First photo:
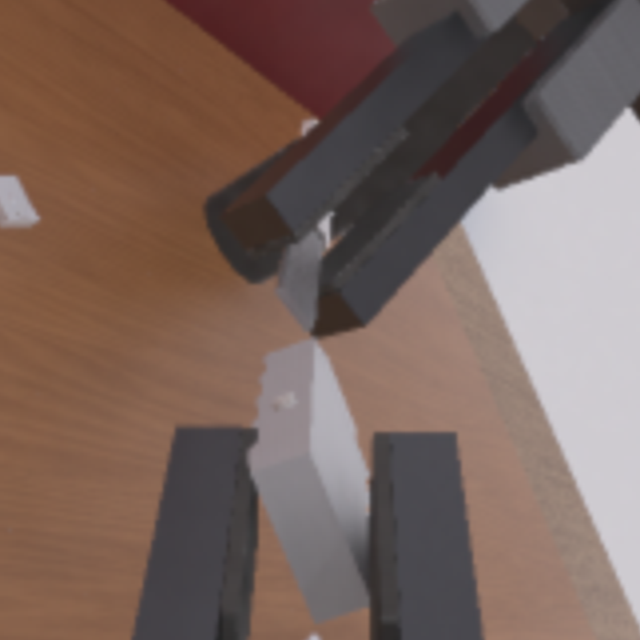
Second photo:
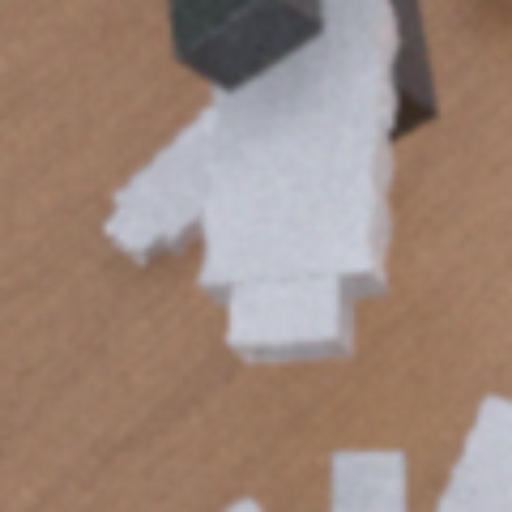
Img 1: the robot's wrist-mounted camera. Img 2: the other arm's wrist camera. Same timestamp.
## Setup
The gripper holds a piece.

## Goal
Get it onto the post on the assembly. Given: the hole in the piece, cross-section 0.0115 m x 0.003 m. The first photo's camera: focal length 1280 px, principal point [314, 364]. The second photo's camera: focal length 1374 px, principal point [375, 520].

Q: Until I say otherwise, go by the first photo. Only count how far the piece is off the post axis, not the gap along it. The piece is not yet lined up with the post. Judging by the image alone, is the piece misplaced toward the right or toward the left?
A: Toward the right
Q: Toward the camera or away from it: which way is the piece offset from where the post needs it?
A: Away
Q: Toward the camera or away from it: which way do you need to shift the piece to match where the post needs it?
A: Toward
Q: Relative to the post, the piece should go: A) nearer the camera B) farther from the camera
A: A
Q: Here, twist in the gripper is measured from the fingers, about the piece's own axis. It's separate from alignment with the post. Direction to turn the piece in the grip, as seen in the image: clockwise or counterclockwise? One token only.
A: clockwise
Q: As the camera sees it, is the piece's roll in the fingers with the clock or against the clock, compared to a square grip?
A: against the clock
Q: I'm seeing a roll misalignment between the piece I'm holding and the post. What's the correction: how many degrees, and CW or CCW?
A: 15° CCW
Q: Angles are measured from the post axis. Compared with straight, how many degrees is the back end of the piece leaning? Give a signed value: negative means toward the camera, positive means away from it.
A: -3°
